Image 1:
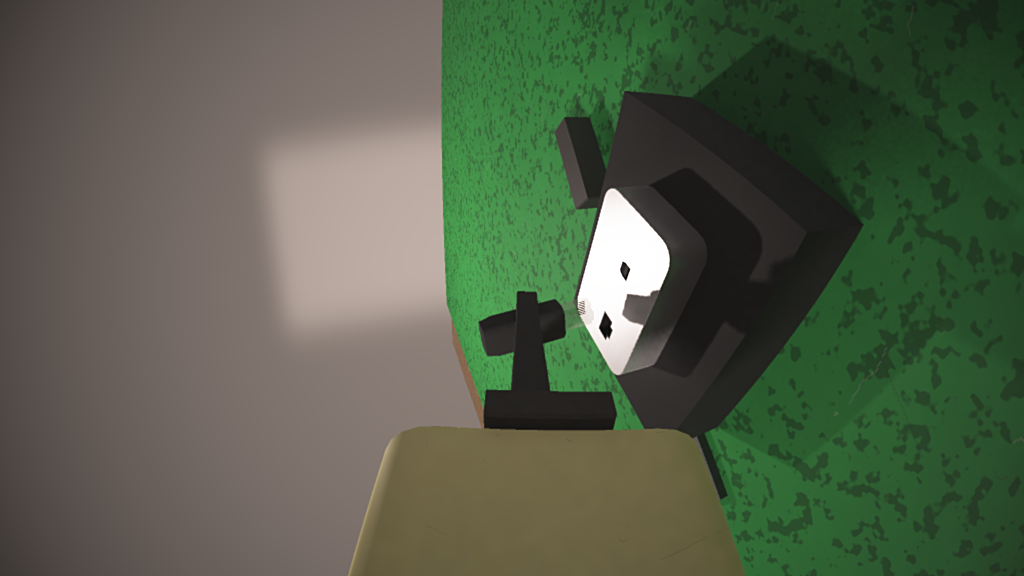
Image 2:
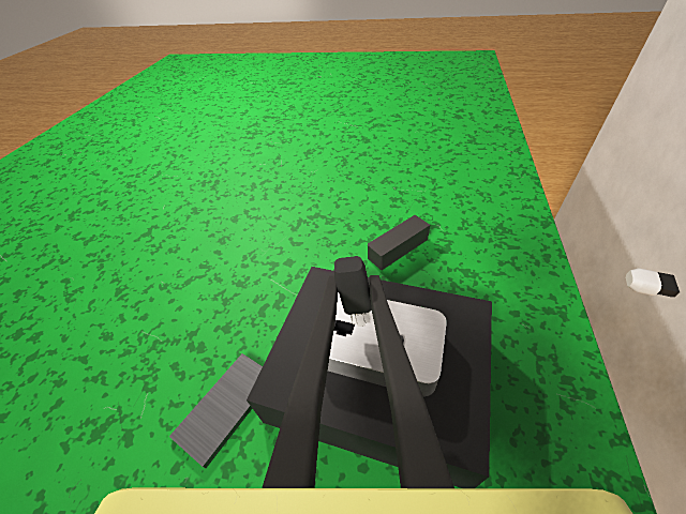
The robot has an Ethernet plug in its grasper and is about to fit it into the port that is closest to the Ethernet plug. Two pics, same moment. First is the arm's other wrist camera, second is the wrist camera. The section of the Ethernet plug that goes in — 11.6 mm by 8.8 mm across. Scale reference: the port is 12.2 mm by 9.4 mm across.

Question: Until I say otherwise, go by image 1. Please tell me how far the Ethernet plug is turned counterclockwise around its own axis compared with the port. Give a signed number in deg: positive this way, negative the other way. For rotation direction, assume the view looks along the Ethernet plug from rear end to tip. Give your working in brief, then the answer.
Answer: Across its tip, its midline runs from [588, 299] to [589, 320]
Matched to the port, that would run from [590, 301] to [587, 317]
So it's rolled about 17° counterclockwise
Answer: 17
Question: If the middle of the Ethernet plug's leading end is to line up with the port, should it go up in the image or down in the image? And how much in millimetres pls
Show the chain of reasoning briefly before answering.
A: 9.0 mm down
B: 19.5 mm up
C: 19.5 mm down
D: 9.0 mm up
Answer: Tip at [588, 310], port at [605, 325]
Gap along the axis ≈ 11.6 mm
Pushed straight in, it lands at [609, 305]
Its miss has a component of 18.1 px up in the image
Scale that way ≈ 2.0 px/mm
Offset = 18.1 / 2.0 = 9.0 mm
Answer: A
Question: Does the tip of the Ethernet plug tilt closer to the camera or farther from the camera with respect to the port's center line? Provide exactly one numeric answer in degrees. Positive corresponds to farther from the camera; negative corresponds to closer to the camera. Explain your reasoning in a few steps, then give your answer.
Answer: Tip at [588, 310]
50 mm back along its center line: [488, 337]
If it were straight, that would be at [488, 329]
The difference has a component of 2.3 px farther from the camera
At about 0.49 px/mm, that's 2.3 / 0.49 = 4.7 mm
Its rear end leans asin(4.7 / 50) = 5° that way, so its tip points closer to the camera
Answer: -5
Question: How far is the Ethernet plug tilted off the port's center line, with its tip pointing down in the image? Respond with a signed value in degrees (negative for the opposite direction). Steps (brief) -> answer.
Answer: Tip at [588, 310]
50 mm back along its center line: [488, 337]
If it were straight, that would be at [488, 329]
The difference has a component of 8.2 px down in the image
At about 2.23 px/mm, that's 8.2 / 2.23 = 3.7 mm
Its rear end leans asin(3.7 / 50) = 4° that way, so its tip points up in the image
Answer: -4
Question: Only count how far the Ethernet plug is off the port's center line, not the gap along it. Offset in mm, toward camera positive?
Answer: 8.5 mm
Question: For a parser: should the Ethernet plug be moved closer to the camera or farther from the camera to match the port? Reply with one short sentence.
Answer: It should be moved farther from the camera.
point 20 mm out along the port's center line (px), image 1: [570, 332]
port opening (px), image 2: [343, 327]
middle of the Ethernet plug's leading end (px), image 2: [361, 319]
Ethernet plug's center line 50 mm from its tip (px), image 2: [348, 267]
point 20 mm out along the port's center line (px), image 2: [341, 310]
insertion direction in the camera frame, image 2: [0.06, 0.68, 0.73]
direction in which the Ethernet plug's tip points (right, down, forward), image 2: [0.18, 0.70, 0.70]
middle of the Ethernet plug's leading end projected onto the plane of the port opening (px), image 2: [361, 328]
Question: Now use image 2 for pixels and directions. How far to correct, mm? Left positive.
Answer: 12.2 mm
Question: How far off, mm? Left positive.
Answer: -12.2 mm
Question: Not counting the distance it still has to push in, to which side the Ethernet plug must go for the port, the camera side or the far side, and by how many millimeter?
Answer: To the far side, 2.4 mm.
